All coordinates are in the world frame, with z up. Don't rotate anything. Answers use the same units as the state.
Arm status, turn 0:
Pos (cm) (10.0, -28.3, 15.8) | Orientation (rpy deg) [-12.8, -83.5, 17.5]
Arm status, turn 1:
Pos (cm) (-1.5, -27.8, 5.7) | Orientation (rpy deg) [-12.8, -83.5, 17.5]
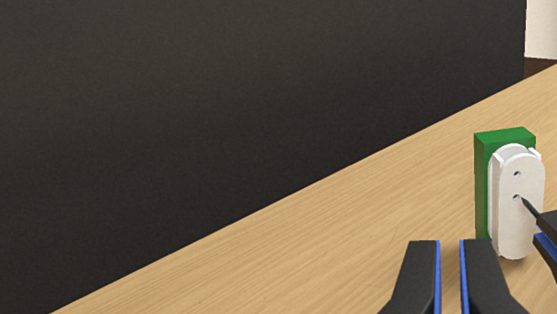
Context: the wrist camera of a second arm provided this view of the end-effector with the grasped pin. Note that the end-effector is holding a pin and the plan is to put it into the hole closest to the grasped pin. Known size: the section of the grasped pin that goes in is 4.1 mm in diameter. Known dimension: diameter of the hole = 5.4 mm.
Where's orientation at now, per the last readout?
[-12.8, -83.5, 17.5]

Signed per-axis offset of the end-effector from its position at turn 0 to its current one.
(-11.5, 0.5, -10.1)
